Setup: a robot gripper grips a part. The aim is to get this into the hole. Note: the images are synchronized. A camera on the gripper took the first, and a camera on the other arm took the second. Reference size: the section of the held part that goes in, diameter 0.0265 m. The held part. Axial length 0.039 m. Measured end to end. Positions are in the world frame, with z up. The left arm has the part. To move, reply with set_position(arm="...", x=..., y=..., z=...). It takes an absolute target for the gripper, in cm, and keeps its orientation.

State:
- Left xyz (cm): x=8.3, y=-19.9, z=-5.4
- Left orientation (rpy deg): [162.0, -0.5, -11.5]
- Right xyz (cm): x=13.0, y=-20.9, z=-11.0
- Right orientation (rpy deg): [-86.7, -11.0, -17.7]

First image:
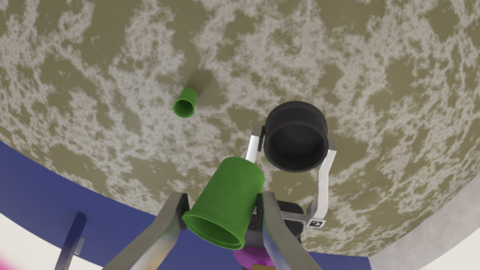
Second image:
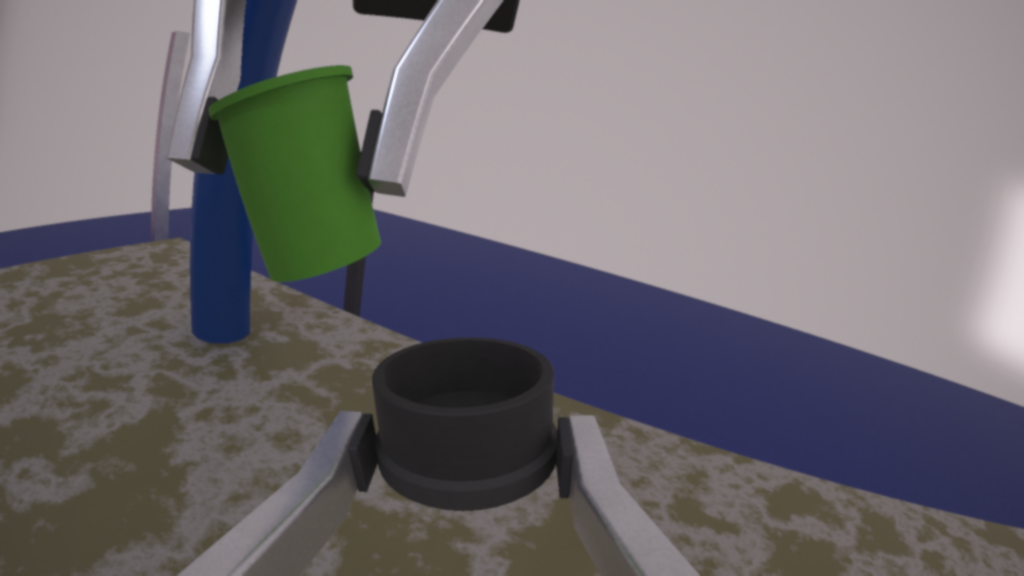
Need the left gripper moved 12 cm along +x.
set_position(arm="left", x=20.3, y=-19.9, z=-5.4)
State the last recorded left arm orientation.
[162.0, -0.5, -11.5]
